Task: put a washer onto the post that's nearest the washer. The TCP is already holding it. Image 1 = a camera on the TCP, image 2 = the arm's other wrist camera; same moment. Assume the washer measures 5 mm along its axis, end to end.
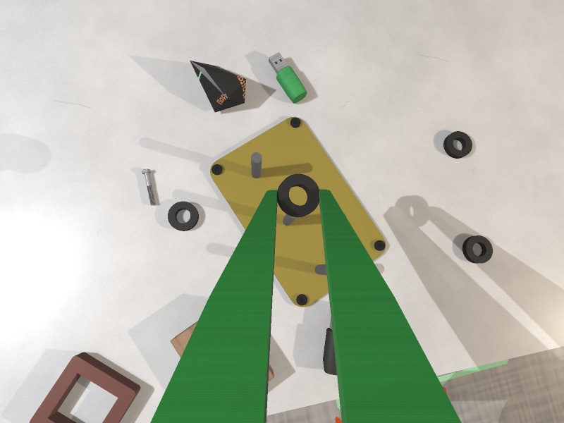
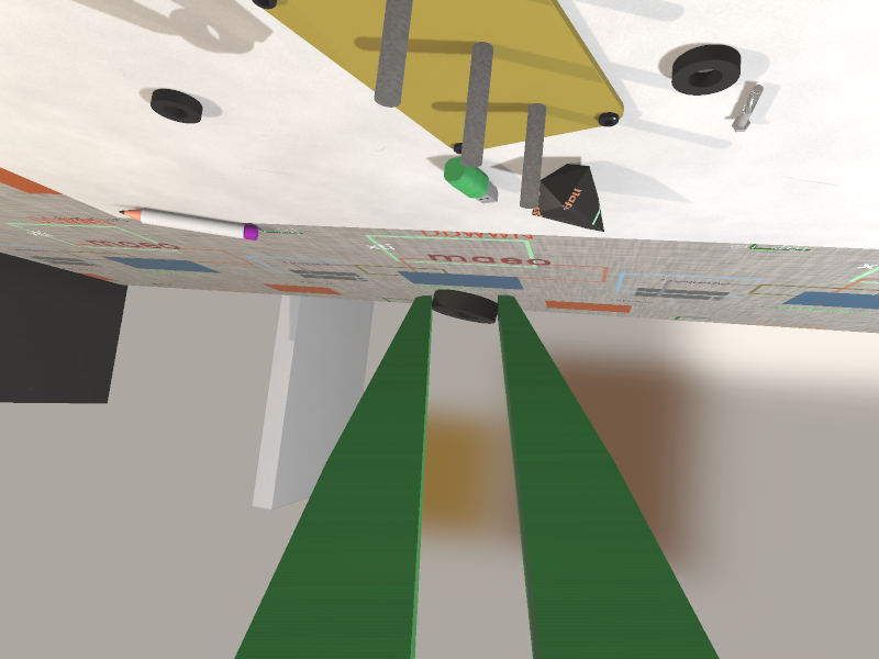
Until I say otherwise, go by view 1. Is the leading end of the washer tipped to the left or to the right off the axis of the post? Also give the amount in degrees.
left, 7 degrees

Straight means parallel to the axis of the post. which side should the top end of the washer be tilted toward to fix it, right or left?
left

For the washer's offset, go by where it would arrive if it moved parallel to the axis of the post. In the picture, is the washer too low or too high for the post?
It's too high in the picture.

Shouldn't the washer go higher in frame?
No

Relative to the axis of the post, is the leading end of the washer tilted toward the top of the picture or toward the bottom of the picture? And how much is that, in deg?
0 degrees
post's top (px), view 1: (293, 212)
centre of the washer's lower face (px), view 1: (296, 196)
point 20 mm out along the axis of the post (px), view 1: (297, 206)
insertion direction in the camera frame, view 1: [-0.09, 0.16, 0.98]
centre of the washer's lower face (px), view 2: (466, 298)
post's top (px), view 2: (471, 162)
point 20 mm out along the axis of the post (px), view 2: (464, 232)
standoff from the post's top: 37.9 mm
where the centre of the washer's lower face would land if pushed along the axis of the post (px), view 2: (480, 165)
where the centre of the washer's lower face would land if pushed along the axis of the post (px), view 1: (288, 210)
